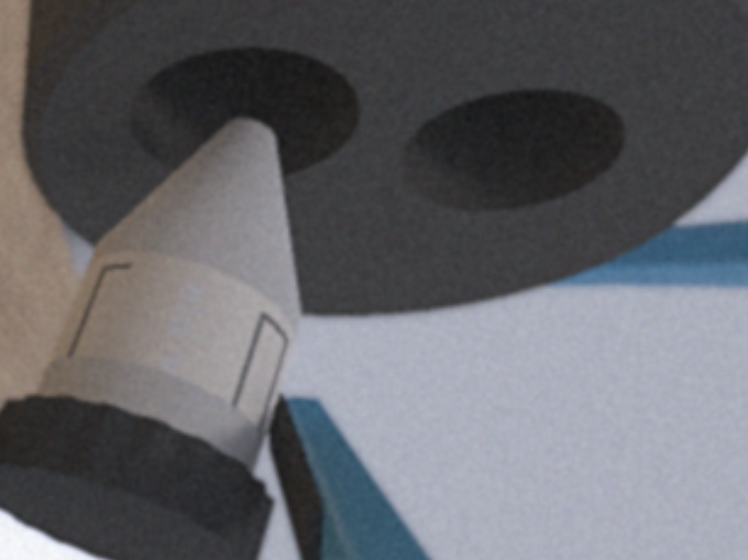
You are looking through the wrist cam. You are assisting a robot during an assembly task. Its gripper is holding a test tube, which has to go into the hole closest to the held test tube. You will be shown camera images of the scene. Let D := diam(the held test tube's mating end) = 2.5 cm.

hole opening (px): x=244, y=119
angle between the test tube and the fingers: 52 degrees
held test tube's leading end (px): x=250, y=134
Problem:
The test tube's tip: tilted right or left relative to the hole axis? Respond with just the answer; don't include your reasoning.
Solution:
right
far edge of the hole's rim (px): x=246, y=181
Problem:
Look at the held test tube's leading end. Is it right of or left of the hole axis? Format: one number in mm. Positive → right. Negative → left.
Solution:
0.7
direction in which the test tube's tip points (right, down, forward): [0.31, -0.84, 0.44]
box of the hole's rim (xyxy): [129, 47, 360, 180]
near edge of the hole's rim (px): x=241, y=47
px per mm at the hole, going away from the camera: 4.7
